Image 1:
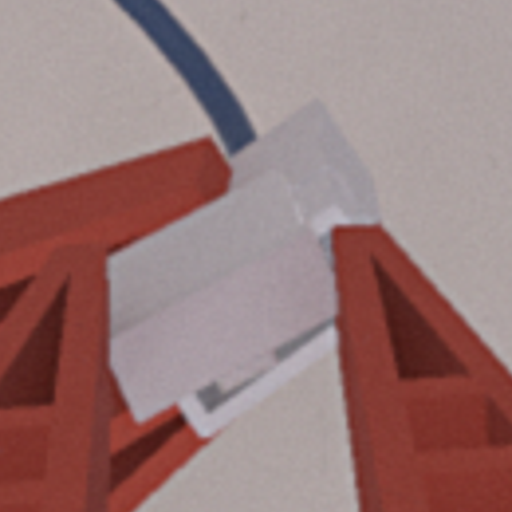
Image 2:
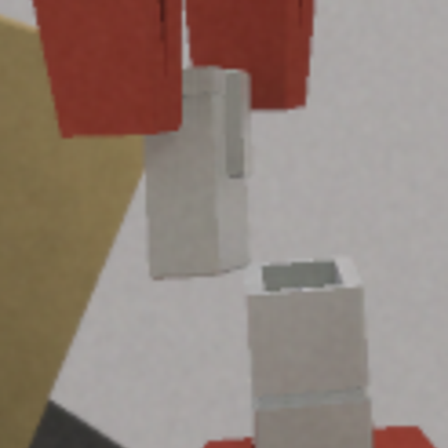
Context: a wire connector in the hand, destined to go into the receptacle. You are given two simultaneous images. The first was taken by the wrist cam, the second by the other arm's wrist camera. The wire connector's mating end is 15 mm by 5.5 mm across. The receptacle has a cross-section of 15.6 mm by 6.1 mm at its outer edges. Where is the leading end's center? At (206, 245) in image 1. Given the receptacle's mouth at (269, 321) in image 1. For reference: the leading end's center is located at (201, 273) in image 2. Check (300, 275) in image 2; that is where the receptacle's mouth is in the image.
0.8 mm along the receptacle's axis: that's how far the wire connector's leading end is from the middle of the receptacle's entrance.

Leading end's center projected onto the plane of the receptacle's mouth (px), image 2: (202, 284)

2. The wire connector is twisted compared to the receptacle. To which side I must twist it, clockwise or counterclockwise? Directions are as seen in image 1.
Counterclockwise

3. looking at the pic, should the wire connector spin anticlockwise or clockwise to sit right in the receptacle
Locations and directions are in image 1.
anticlockwise
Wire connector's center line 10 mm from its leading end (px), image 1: (218, 296)
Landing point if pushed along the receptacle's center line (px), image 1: (206, 241)

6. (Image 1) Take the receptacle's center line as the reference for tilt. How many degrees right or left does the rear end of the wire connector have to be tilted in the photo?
5° left.

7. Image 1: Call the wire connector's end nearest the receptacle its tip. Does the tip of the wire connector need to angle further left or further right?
Further right

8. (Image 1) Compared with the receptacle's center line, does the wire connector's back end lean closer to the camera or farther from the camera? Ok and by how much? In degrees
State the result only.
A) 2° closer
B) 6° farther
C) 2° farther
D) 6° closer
A

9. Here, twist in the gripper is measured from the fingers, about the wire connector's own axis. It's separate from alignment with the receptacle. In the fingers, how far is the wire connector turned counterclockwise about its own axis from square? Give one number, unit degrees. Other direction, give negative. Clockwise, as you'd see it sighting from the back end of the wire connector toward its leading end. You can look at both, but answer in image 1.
22
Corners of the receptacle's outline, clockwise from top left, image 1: (163, 348), (331, 228), (376, 294), (208, 415)
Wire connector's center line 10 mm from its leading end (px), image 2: (196, 141)

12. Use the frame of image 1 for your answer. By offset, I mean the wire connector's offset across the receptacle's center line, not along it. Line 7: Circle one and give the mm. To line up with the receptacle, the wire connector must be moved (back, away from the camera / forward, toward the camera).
Back, away from the camera, 6.4 mm

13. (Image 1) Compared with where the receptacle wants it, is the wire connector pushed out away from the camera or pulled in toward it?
Pulled in
